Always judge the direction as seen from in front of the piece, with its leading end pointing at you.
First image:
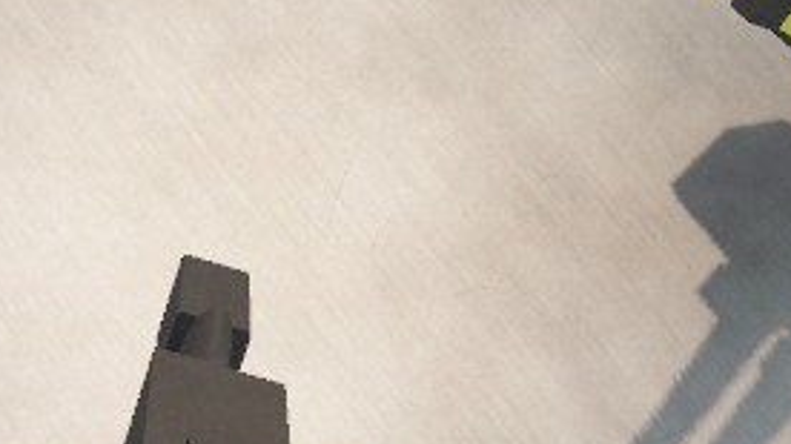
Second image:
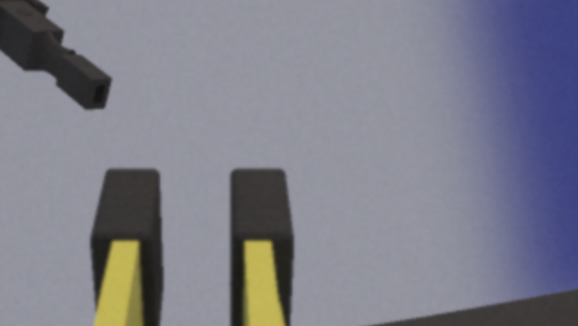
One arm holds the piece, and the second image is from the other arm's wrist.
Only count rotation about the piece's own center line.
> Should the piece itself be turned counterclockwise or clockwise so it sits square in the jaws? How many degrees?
Clockwise, 17°
